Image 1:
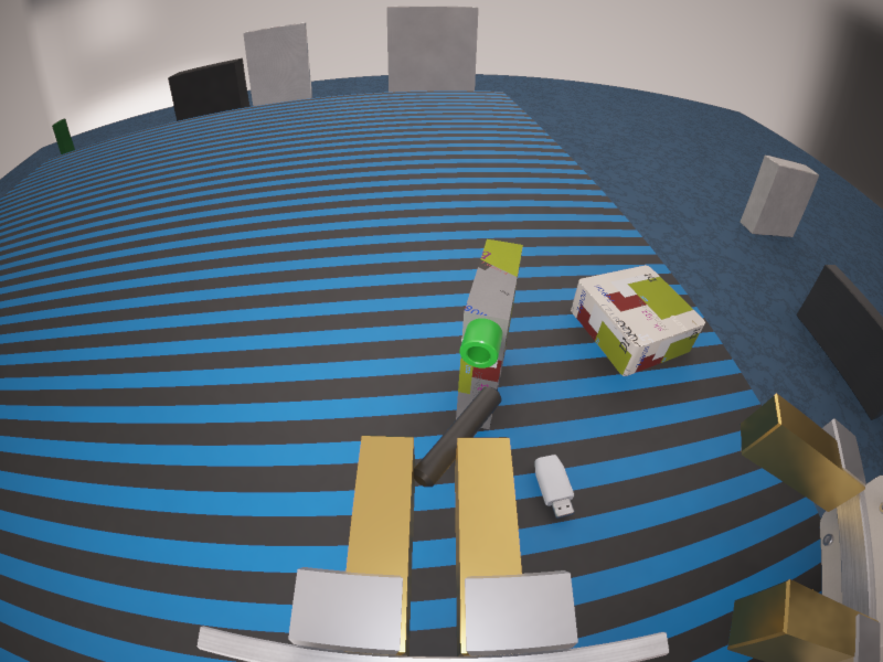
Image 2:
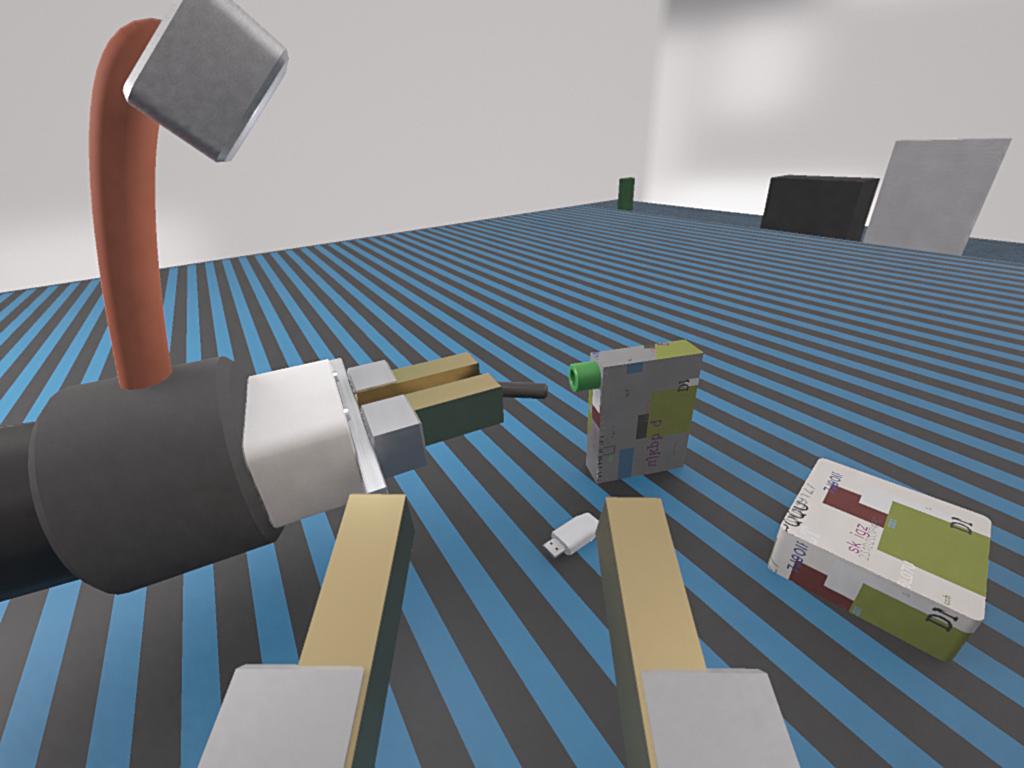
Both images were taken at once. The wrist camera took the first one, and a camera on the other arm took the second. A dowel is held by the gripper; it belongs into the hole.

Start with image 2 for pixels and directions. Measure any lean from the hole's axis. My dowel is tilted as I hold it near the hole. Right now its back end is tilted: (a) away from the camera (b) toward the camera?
a

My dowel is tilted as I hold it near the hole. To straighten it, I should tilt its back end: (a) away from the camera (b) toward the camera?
b

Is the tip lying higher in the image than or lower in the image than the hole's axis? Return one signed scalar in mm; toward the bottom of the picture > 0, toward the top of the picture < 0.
4.2

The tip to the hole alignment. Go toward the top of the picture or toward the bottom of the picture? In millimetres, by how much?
Up, 4.2 mm

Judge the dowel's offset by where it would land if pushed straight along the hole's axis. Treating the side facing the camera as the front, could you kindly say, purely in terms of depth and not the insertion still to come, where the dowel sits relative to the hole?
In front of it

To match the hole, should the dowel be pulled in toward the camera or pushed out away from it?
Pushed out

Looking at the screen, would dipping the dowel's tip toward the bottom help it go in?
No

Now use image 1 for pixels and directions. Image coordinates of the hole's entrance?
(478, 355)

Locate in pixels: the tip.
(493, 393)

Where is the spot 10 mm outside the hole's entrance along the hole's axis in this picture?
(472, 377)

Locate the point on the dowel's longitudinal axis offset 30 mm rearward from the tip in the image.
(437, 460)

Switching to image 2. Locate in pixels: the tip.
(547, 391)

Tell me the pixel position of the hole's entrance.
(572, 378)

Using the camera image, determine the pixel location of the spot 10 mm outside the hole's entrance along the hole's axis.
(552, 381)

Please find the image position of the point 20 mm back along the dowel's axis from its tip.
(503, 389)

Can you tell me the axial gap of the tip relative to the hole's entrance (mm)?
14.4 mm

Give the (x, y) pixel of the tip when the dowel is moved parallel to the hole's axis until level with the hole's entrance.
(578, 386)

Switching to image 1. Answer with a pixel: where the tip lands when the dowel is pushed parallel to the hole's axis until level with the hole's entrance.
(500, 360)

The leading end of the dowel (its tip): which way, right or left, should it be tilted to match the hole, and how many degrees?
Left, 22°

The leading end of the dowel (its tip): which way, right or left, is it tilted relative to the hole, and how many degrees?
Right, 22°
